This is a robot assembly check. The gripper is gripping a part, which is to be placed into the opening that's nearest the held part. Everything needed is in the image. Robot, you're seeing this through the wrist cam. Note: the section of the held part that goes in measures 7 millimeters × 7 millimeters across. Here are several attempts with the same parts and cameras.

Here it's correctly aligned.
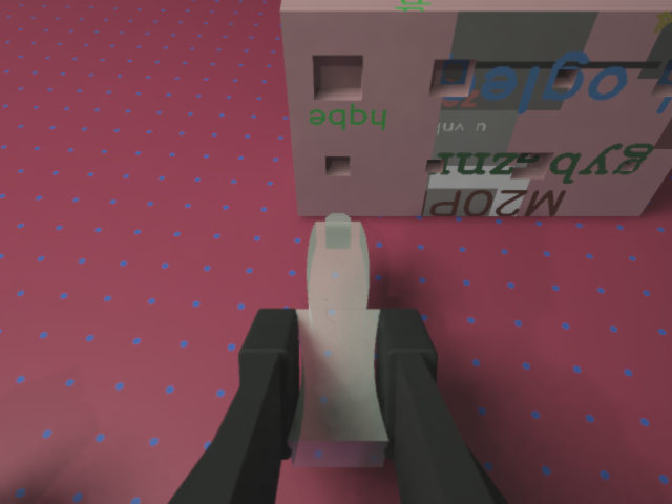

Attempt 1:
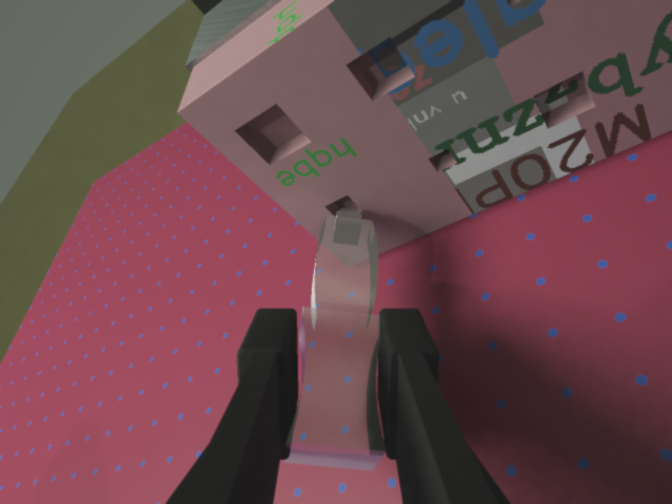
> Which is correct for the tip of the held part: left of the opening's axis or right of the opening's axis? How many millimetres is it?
Right, 1 mm
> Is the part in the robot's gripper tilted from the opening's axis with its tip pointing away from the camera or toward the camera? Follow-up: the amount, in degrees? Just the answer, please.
Toward, 3.3°
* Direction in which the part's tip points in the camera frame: [0.06, -0.80, 0.60]

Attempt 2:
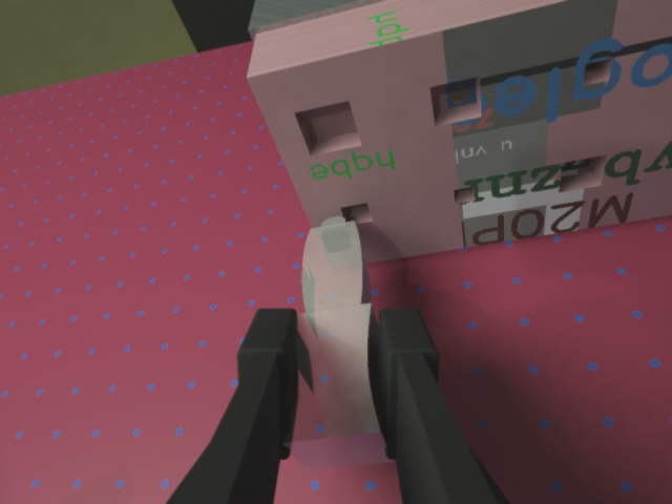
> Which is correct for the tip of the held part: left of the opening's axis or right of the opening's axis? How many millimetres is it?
Left, 6 mm
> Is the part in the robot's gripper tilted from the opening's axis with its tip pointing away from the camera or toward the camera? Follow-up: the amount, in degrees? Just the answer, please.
Away, 2.0°
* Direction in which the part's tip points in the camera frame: [-0.02, -0.74, 0.68]

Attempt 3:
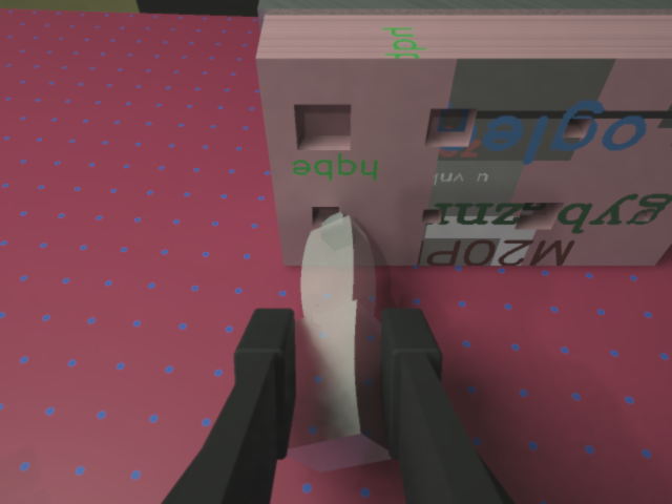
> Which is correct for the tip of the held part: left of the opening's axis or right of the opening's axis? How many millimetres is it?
Right, 4 mm
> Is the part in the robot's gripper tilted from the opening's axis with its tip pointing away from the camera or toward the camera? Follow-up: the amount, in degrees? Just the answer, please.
0.0°
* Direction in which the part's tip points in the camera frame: [0.00, -0.76, 0.65]

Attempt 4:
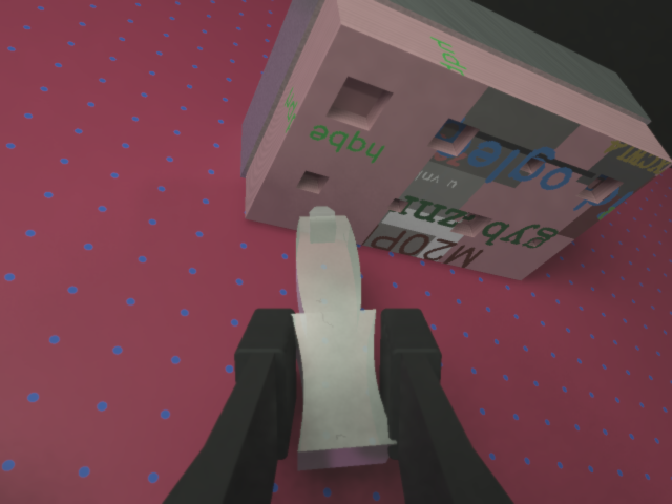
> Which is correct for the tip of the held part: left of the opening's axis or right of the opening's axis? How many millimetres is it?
Right, 2 mm
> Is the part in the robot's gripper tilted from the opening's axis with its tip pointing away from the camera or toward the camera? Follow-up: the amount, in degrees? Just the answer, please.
Toward, 1.4°
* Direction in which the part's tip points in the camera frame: [-0.10, -0.81, 0.58]

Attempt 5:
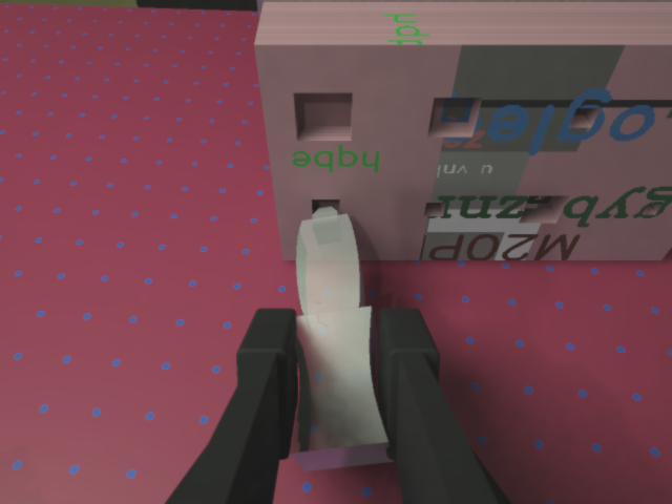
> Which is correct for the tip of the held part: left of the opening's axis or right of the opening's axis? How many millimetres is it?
0 mm
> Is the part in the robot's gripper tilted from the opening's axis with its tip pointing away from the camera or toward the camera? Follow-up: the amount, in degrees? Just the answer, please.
Toward, 3.9°
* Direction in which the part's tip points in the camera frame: [-0.07, -0.80, 0.59]

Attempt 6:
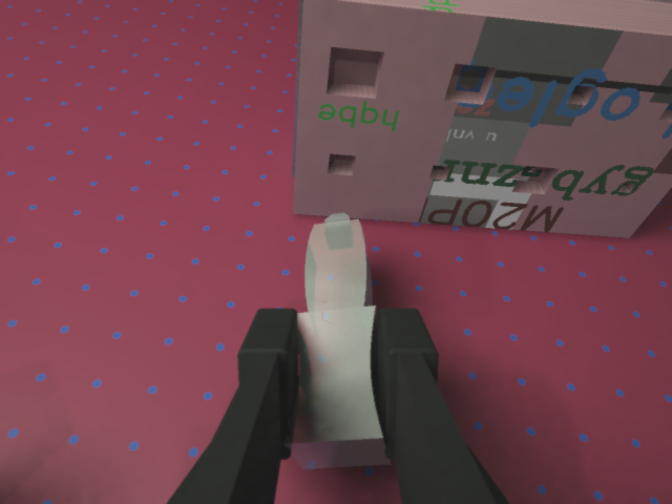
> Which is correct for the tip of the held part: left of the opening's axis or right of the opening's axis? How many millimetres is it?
Left, 1 mm
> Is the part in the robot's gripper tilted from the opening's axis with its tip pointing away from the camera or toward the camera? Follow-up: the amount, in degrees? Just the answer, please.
0.0°
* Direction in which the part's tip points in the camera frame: [0.00, -0.76, 0.65]

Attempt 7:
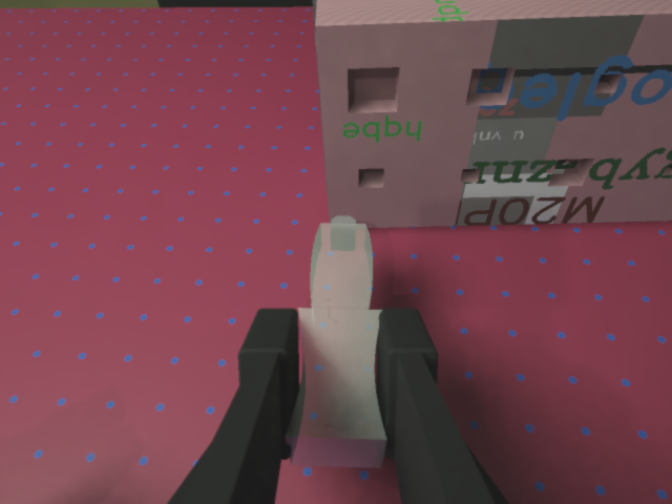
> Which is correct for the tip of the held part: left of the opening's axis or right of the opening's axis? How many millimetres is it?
Left, 9 mm
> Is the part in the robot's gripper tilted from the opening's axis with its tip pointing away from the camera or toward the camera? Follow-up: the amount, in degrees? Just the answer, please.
Away, 1.5°
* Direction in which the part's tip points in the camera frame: [0.03, -0.74, 0.67]
